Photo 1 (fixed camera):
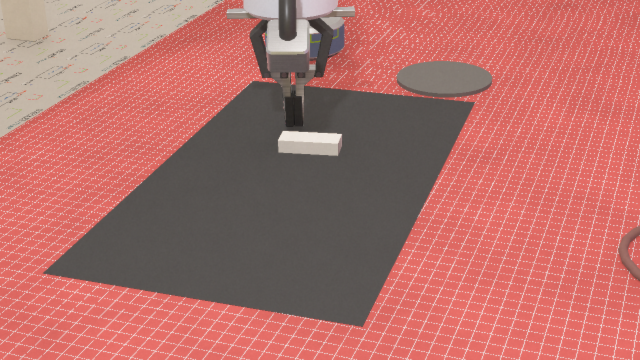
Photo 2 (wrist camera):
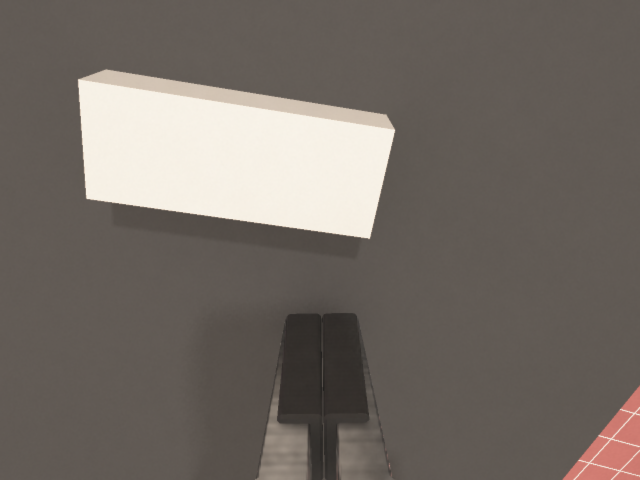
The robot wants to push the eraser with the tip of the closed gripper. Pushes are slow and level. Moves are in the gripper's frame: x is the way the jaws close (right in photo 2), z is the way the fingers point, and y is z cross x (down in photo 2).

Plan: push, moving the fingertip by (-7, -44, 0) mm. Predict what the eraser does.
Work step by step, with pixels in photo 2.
The push goes from (322, 342) to (282, 148).
In photo 2, it goes mostly up.
The center of mass is at (240, 155).
The push's line passes right of the center of mass.
Pushing up, right of the center of mass, turns it counterclockwise.
Answer: It slides, and turns counterclockwise by about 35° (seen from above).
